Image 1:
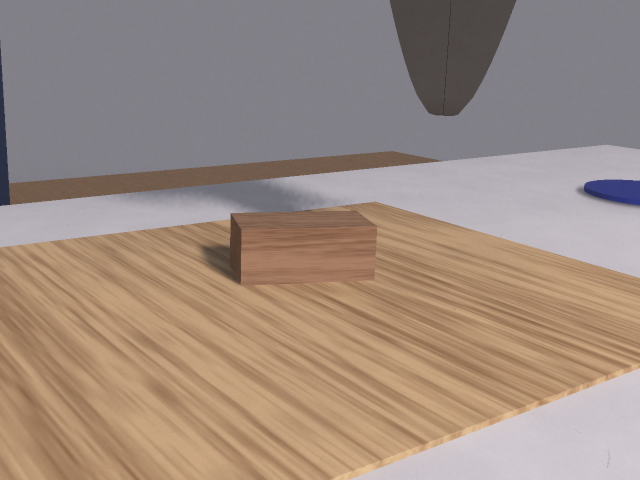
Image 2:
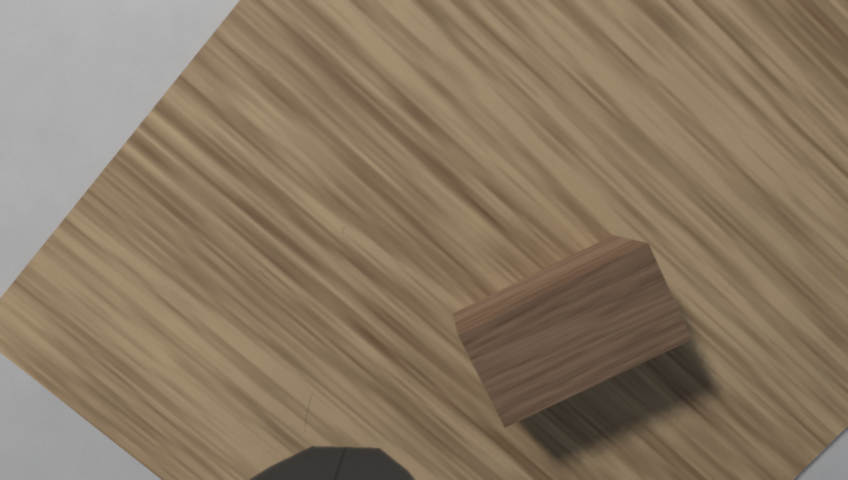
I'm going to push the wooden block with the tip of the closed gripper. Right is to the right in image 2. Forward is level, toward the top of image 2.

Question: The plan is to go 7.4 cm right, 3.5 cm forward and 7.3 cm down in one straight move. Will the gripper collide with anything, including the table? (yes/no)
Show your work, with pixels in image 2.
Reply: Path of the gripper's tip: [346, 458] to [583, 250]
Height above the table: 8.3 cm to 1.0 cm
After 8.3 cm, a finger hits the wooden block at [550, 290].
Answer: yes
